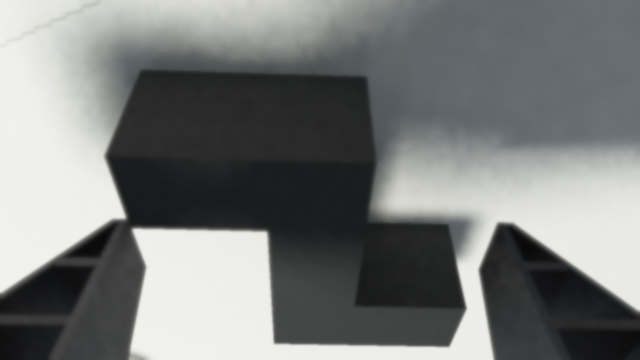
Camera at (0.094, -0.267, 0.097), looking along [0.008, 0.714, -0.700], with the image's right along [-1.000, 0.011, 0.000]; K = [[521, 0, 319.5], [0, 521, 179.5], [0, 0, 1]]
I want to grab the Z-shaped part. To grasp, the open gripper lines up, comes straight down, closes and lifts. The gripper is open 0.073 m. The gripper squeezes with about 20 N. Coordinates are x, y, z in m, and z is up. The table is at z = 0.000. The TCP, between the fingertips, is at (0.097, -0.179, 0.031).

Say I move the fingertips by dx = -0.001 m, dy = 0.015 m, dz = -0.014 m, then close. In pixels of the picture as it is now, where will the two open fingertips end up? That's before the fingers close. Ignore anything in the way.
(171, 237) and (464, 240)

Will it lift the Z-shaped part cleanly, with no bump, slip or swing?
Yes.

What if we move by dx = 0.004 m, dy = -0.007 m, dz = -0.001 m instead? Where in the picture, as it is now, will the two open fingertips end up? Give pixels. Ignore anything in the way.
(107, 219) and (472, 223)

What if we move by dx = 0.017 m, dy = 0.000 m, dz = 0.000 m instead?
(56, 244) and (406, 247)
